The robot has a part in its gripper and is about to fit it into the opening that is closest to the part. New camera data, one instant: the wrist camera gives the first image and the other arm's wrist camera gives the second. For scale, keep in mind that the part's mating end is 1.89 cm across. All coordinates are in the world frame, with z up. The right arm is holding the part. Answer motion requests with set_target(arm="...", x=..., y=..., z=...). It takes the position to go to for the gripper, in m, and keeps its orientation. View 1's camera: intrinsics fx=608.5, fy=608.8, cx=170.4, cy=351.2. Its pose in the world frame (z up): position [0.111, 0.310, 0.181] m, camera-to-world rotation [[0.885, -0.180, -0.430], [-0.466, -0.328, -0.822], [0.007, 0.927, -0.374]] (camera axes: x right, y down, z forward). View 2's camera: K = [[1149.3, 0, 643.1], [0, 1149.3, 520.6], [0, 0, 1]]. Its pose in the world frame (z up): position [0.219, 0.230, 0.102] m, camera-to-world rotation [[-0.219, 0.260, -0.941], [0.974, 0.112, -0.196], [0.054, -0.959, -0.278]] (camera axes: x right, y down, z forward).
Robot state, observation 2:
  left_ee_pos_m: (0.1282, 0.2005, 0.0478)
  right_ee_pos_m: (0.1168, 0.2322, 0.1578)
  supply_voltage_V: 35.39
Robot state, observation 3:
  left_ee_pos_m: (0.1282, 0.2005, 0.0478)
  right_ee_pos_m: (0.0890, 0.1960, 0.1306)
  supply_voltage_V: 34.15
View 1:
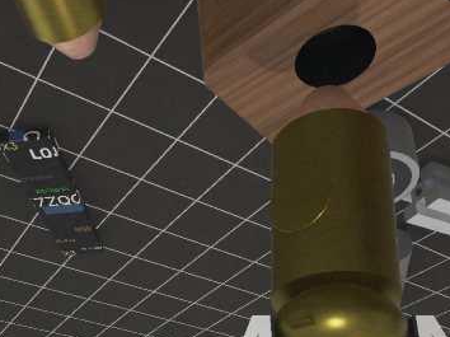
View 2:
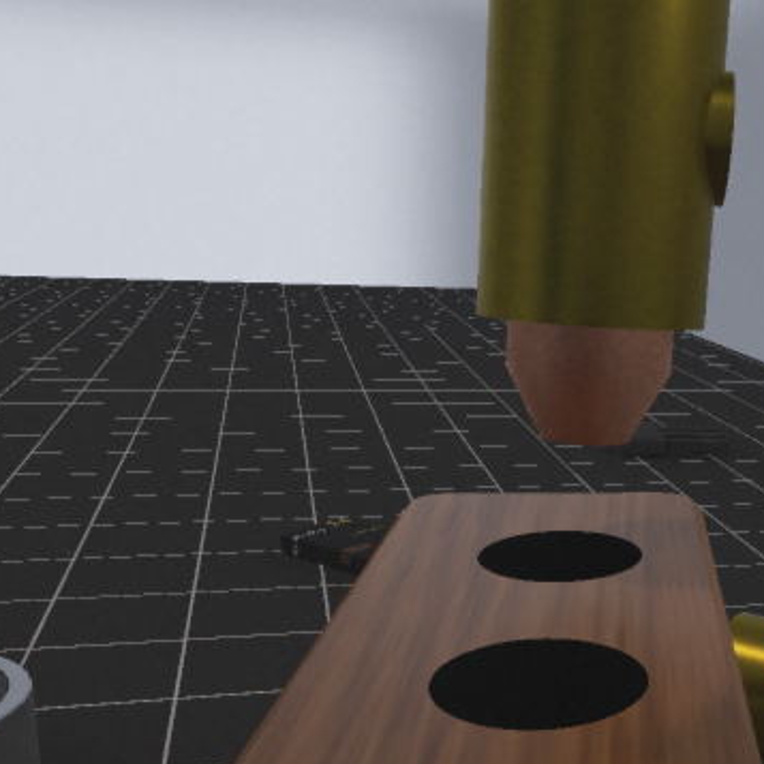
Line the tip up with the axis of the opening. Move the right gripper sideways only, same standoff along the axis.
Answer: set_target(arm="right", x=0.0923, y=0.1938, z=0.1304)
